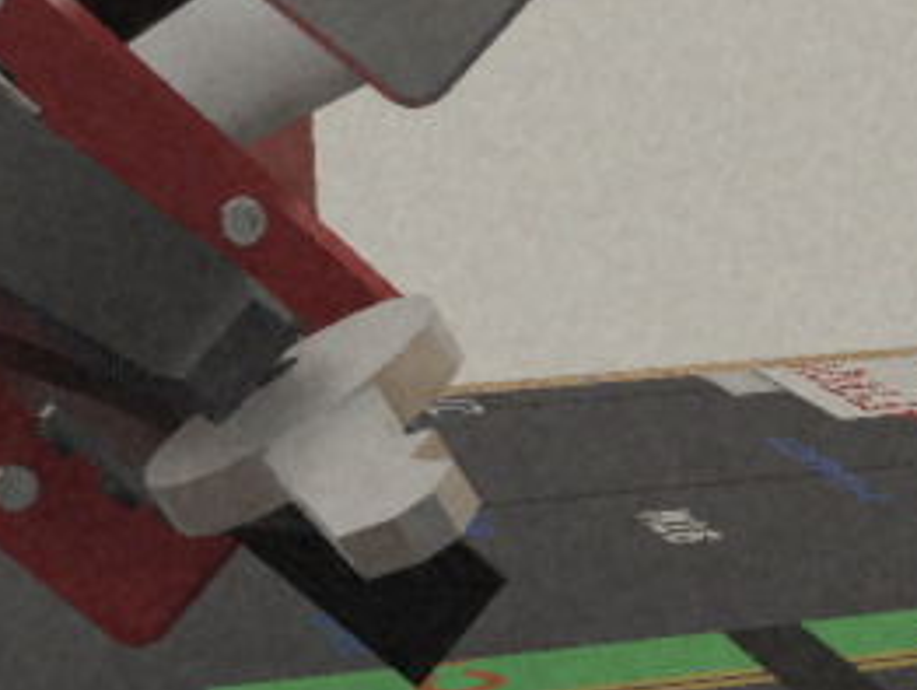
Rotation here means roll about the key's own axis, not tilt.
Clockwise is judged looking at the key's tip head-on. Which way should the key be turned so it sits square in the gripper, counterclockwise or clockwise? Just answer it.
counterclockwise
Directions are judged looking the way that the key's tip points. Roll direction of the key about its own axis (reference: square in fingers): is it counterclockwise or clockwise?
counterclockwise
